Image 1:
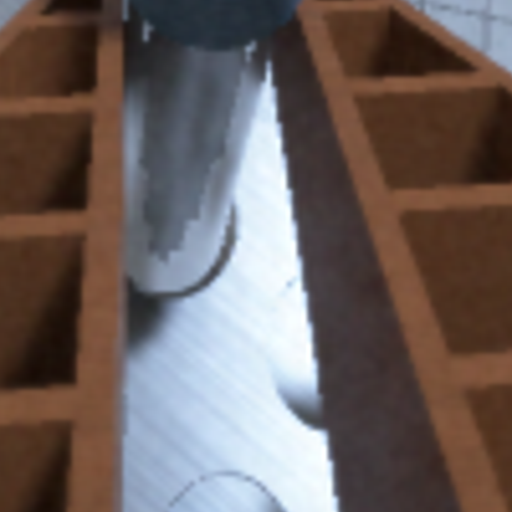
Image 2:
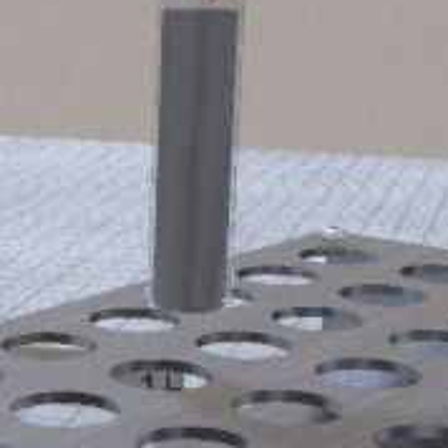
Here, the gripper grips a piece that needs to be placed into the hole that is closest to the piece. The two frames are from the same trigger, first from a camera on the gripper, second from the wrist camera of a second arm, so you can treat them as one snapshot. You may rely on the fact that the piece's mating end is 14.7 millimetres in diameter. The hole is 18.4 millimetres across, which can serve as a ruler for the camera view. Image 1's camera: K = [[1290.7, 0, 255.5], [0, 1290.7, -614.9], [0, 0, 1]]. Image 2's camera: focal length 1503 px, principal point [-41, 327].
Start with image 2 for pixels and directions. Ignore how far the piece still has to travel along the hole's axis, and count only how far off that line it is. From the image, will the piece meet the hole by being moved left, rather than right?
Yes

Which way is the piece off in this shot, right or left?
It's off to the right.

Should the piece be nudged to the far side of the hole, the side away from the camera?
Yes
